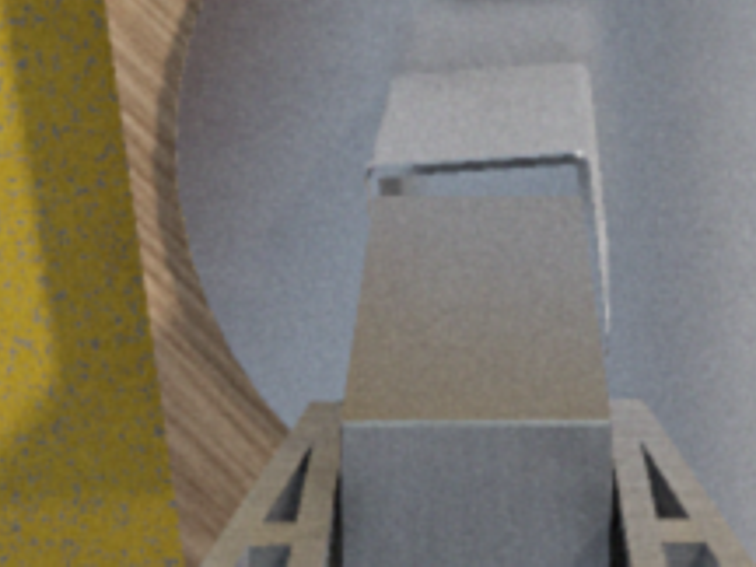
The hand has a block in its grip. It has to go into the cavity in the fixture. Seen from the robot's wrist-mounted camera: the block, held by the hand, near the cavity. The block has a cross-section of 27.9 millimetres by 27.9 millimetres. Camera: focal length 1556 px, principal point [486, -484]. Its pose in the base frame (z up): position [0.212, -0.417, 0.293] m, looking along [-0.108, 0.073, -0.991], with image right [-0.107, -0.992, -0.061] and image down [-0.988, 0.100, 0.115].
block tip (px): [478, 296]
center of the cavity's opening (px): [487, 264]
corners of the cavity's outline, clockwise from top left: [378, 178], [576, 164], [596, 350], [400, 362]
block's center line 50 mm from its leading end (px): [476, 550]
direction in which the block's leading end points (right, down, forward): [0.00, -0.02, 1.00]
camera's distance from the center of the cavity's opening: 25.6 cm
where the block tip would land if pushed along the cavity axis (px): [486, 216]
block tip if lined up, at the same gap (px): [478, 349]
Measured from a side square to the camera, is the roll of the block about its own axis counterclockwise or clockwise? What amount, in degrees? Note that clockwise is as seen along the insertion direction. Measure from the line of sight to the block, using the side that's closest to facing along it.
counterclockwise, 1°
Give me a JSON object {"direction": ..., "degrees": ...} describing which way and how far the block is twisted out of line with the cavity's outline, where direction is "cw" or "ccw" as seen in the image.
{"direction": "cw", "degrees": 6}
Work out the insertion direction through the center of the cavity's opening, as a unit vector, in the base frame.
[0.00, 0.00, -1.00]
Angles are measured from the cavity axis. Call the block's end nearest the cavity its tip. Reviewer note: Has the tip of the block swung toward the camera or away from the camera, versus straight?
The tip has swung 6° away from the camera.
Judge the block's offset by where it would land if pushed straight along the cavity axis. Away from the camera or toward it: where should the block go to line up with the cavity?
Away from it
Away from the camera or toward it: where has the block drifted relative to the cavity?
Toward it
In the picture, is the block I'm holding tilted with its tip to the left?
Yes
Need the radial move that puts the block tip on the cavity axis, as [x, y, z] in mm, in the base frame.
[-7.6, 0.7, 0.0]
